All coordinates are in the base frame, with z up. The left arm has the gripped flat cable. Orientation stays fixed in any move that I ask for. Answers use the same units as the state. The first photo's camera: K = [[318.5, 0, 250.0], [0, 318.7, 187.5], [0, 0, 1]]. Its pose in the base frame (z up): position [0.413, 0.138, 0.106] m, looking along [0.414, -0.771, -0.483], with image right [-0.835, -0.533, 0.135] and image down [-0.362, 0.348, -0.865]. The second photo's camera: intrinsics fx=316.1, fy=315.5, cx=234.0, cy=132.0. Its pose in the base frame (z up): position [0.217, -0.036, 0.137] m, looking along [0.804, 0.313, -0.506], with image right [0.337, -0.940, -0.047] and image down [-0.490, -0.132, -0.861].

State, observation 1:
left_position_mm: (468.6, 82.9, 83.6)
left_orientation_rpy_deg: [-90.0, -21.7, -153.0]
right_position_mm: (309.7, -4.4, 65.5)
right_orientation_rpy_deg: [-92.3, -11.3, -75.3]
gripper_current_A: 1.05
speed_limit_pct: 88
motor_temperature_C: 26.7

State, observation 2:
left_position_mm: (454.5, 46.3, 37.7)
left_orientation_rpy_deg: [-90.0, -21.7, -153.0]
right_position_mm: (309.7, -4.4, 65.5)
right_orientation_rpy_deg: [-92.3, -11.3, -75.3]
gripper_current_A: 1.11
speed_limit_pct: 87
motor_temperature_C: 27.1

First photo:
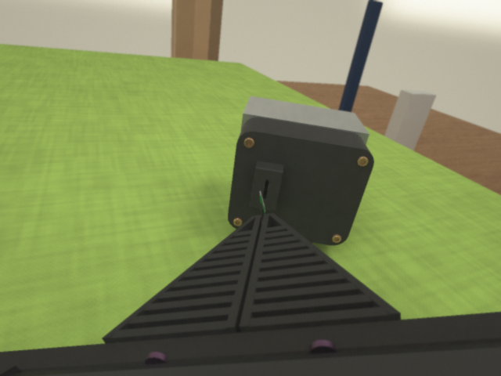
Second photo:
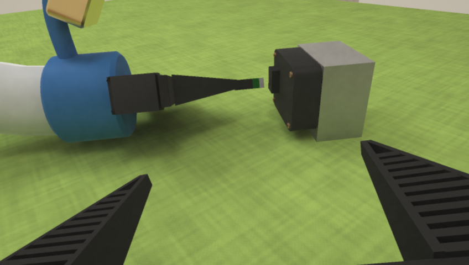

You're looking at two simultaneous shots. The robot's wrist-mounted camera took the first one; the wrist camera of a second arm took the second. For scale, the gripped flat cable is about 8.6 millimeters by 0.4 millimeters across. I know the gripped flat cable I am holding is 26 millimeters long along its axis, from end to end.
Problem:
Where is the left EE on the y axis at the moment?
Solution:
46.3 mm
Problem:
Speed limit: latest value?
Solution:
87%
